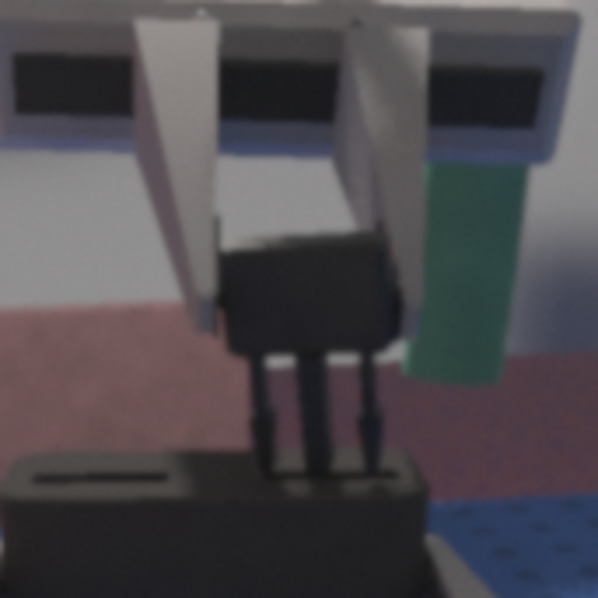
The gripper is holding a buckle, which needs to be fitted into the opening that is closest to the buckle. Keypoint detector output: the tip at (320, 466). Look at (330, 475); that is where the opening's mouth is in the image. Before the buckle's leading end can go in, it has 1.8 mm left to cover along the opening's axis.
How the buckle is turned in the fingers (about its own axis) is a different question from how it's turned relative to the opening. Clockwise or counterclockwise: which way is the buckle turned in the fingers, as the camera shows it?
clockwise

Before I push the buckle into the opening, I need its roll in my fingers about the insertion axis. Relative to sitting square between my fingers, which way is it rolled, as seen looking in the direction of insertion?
Clockwise

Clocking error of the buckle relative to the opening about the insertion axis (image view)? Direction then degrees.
CW 16 deg

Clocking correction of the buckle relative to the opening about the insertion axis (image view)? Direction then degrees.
CCW 16 deg

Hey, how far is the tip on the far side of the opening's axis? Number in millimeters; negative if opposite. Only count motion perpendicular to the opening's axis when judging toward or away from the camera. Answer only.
-1.3

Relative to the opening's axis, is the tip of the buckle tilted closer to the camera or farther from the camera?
Farther
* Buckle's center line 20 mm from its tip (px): (310, 346)
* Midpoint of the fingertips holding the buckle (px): (308, 319)
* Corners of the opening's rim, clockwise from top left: (261, 470), (396, 469), (401, 479), (262, 481)
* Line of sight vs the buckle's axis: 64 deg
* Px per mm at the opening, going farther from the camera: 1.9
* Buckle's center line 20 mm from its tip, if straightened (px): (323, 340)
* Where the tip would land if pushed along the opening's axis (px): (320, 477)
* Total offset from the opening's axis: 2.1 mm
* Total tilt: 11 deg
